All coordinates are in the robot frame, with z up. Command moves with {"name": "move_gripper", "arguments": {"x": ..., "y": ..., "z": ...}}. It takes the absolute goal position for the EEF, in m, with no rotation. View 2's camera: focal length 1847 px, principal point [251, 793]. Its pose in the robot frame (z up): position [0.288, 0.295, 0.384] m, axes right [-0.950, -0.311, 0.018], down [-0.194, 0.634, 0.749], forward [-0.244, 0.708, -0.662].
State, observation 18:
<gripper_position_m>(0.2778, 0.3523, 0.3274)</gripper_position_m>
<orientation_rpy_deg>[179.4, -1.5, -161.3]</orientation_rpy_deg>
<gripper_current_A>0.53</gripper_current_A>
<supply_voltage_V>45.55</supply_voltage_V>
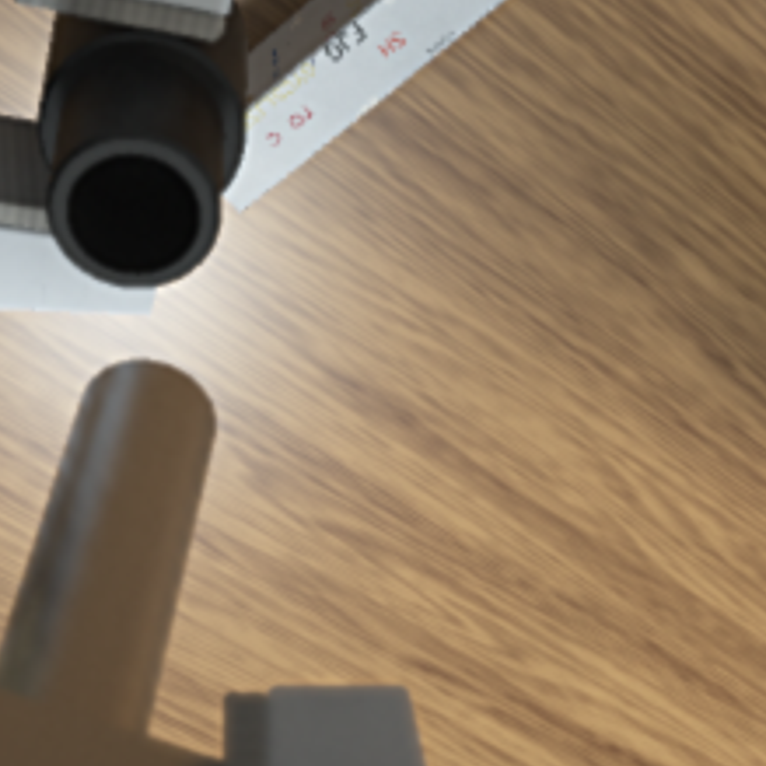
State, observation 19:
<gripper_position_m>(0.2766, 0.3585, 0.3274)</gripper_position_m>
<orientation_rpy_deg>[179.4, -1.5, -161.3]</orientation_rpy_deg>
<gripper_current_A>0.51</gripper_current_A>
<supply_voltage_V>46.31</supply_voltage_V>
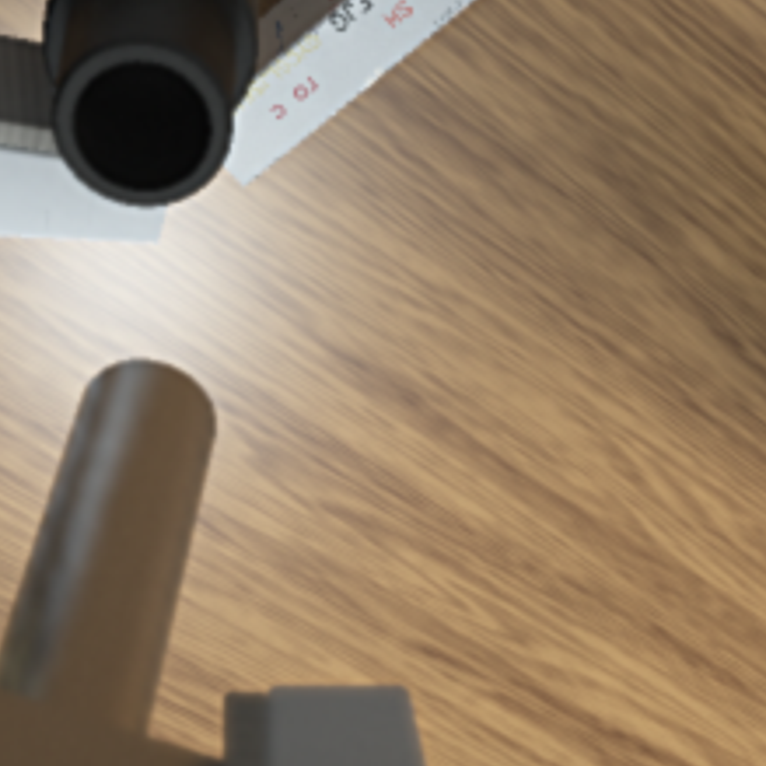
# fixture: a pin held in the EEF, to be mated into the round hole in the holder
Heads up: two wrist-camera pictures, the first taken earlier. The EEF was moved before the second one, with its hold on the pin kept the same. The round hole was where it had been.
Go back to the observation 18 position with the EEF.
{"name": "move_gripper", "arguments": {"x": 0.2778, "y": 0.3523, "z": 0.3274}}

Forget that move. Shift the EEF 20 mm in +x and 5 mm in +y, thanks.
{"name": "move_gripper", "arguments": {"x": 0.2966, "y": 0.3635, "z": 0.3274}}
